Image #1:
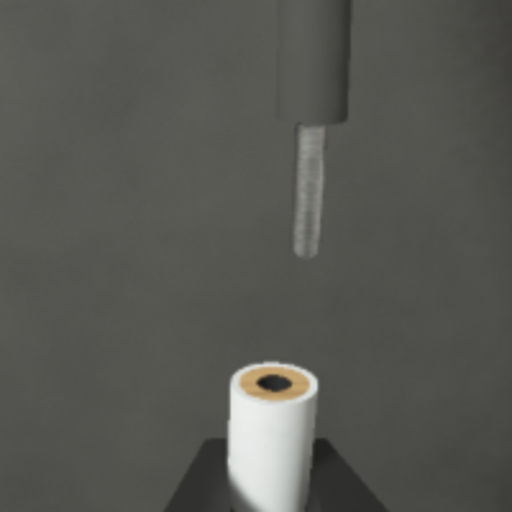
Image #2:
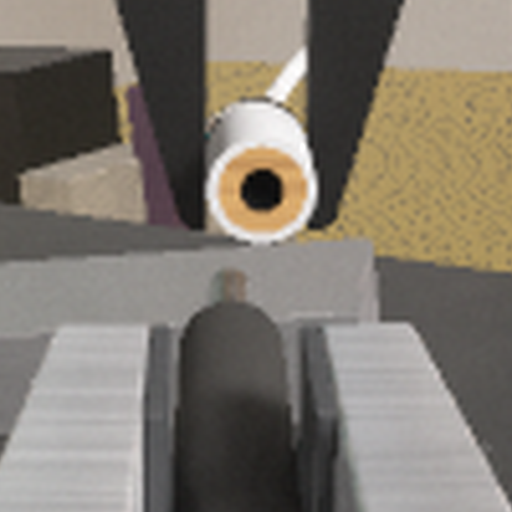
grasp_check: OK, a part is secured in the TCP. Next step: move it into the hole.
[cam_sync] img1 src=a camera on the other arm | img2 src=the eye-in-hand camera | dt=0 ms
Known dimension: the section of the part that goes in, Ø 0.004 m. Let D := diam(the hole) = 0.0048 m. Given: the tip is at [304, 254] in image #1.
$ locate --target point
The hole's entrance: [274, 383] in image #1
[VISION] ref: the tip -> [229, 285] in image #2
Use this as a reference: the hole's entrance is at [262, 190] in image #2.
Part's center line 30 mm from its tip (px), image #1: [314, 22]
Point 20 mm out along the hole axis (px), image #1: [281, 240]
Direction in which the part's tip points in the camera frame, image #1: [-0.01, 0.97, 0.23]
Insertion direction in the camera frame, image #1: [-0.01, 0.97, 0.24]
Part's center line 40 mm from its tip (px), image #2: [234, 452]
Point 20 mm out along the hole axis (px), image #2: [269, 242]
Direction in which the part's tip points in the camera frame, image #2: [0.00, -0.21, 0.98]
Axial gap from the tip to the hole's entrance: 16.2 mm
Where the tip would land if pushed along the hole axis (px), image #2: [227, 239]
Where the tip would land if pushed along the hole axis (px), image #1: [297, 364]
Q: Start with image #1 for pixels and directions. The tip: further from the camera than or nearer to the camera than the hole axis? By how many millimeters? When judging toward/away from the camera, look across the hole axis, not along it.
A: Further, 5.8 mm
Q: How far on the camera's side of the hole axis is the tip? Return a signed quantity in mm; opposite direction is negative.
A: -5.8
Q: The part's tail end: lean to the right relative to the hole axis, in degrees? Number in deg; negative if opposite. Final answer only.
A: 0
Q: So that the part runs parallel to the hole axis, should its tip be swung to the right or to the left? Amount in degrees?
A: 0 degrees
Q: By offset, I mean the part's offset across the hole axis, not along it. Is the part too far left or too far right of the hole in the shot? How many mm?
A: Right, 3.0 mm
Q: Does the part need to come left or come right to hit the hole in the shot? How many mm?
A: Left, 3.0 mm
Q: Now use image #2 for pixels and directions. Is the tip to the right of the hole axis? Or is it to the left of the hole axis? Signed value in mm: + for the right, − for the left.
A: -3.7
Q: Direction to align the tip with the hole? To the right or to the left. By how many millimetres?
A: Right, 3.7 mm
